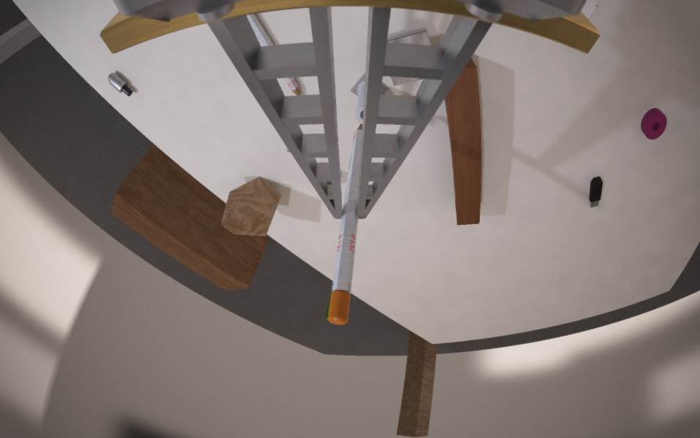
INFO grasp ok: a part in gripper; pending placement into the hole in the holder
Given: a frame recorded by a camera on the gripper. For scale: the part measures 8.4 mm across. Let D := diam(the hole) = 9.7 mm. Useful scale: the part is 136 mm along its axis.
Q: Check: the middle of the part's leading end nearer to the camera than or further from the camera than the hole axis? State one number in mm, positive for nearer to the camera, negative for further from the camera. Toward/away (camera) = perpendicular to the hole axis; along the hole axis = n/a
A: -0.6
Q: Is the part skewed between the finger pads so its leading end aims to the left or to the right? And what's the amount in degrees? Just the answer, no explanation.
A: right, 5 degrees
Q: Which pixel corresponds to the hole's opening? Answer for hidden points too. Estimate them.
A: (366, 115)
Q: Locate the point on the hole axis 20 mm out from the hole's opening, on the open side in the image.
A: (364, 131)
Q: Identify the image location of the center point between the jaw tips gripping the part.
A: (350, 214)
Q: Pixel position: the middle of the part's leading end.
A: (361, 124)
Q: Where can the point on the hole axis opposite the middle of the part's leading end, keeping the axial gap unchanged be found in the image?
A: (365, 124)
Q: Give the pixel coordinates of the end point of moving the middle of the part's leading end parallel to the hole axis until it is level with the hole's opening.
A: (362, 115)
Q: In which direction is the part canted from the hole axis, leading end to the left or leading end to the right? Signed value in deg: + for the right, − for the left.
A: -1
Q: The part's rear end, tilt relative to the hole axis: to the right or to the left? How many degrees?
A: right, 1 degree
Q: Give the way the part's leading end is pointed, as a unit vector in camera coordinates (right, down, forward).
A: [0.10, -0.81, 0.58]
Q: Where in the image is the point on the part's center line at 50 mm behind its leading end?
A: (355, 173)
